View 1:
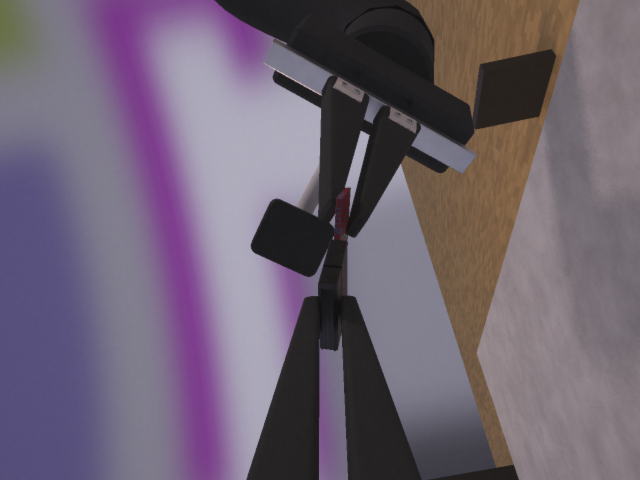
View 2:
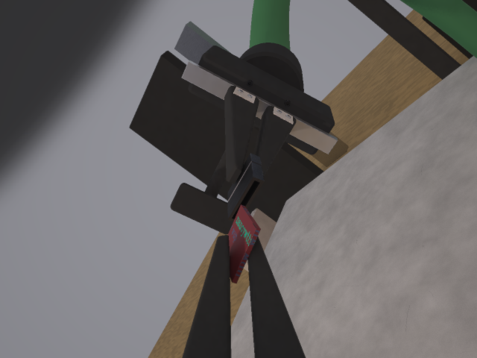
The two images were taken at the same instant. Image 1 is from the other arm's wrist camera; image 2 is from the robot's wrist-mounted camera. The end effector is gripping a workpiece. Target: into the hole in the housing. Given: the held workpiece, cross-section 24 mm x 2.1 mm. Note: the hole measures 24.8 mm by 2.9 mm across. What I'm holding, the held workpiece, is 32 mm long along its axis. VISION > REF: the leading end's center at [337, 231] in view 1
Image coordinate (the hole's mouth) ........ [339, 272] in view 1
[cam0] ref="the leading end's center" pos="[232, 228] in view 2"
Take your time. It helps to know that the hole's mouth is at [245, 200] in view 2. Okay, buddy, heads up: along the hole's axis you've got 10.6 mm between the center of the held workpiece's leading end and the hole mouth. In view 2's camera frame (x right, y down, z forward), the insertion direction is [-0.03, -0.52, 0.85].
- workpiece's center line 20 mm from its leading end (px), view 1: [343, 221]
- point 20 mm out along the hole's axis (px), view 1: [346, 240]
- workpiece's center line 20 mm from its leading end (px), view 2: [240, 244]
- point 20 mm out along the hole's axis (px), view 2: [247, 227]
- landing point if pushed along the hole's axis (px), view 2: [232, 214]
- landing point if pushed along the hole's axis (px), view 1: [332, 248]

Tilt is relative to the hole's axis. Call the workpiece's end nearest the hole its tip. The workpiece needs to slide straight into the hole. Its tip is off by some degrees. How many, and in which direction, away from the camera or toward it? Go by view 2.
20 degrees, away from the camera.

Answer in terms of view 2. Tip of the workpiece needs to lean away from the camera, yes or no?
No

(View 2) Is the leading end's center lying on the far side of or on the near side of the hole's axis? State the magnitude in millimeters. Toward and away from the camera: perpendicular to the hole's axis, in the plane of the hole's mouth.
7.7 mm to the far side

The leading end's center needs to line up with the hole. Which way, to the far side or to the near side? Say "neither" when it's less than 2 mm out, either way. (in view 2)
near side

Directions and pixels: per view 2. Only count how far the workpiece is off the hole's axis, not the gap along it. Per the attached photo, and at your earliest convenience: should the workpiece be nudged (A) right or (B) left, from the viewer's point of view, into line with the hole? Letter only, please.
A

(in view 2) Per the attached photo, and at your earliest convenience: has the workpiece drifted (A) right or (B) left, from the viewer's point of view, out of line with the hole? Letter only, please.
B

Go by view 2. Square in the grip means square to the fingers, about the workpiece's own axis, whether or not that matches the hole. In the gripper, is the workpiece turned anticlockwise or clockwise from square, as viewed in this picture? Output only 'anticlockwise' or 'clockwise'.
clockwise

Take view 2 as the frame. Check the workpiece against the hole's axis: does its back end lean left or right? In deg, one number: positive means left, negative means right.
-9

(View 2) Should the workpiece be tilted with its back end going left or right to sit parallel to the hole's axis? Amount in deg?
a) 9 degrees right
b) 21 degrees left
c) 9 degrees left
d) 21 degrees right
c

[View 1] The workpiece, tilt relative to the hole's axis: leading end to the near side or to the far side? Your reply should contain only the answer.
near side

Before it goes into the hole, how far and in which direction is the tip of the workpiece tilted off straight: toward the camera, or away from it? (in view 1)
22° toward the camera

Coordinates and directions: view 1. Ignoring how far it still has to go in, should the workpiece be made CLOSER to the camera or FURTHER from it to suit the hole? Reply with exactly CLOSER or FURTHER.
FURTHER

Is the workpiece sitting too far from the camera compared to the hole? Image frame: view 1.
No
